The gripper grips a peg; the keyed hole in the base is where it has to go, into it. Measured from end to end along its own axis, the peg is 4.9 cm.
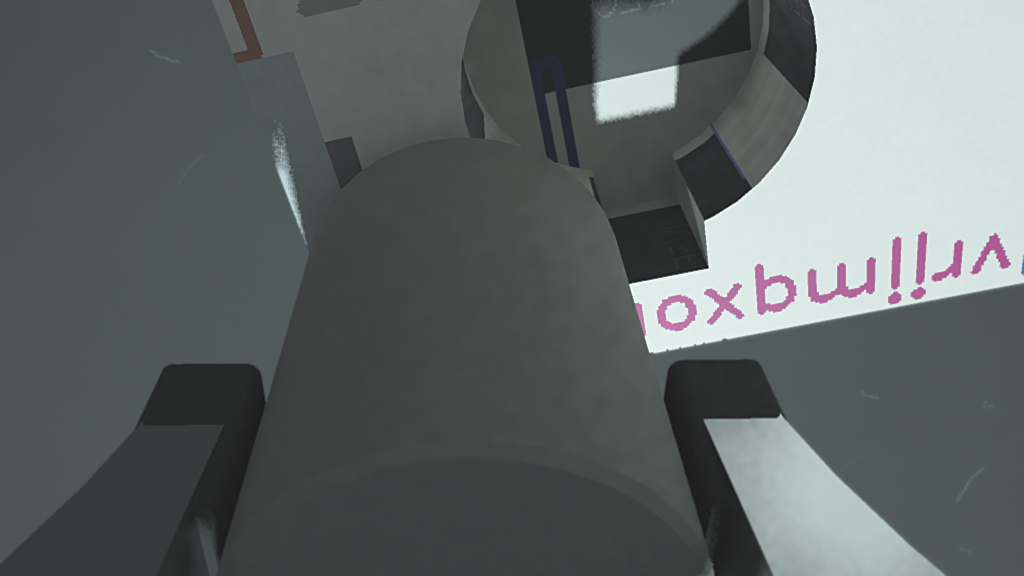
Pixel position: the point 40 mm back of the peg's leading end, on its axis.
[467, 538]
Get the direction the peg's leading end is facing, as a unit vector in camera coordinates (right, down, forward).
[-0.05, -0.54, 0.84]
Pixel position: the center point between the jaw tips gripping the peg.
[467, 419]
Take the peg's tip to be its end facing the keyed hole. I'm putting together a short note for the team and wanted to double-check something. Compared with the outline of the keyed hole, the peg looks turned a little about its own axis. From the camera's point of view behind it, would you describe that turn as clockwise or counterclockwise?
Clockwise
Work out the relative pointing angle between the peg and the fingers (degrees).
0°
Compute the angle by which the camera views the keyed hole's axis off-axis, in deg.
22°
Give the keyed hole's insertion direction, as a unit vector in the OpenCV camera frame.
[-0.05, -0.54, 0.84]
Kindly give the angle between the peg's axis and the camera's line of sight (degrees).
32°
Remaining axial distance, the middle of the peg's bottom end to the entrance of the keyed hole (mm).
1 mm
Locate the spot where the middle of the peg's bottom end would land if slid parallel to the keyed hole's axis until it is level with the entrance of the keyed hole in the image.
[466, 272]
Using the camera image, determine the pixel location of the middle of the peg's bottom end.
[466, 278]
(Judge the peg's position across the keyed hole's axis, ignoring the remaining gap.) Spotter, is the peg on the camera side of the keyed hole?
No
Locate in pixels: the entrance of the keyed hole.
[638, 85]
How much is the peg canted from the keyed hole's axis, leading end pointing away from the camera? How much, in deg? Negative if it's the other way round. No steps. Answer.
0
